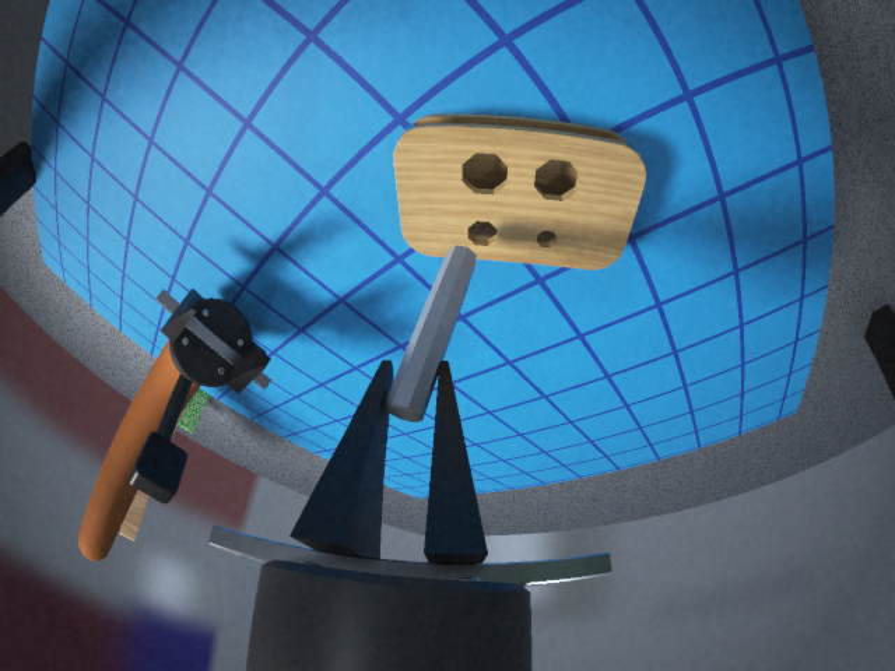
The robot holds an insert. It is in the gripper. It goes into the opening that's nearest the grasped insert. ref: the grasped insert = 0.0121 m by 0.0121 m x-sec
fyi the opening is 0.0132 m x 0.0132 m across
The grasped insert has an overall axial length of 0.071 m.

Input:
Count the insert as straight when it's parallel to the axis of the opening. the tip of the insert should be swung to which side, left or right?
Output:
left

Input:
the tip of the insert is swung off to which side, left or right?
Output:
right

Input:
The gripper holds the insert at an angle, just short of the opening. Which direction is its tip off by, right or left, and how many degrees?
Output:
Right, 8.9 degrees

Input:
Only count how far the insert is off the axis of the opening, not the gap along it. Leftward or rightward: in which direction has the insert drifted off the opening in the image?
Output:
Leftward

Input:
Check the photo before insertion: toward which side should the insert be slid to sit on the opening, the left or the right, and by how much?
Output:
The right, 7.3 mm

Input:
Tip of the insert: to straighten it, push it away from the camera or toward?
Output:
Away

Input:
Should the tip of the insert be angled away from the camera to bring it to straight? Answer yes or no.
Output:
yes

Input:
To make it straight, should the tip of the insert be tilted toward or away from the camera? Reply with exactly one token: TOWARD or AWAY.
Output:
AWAY
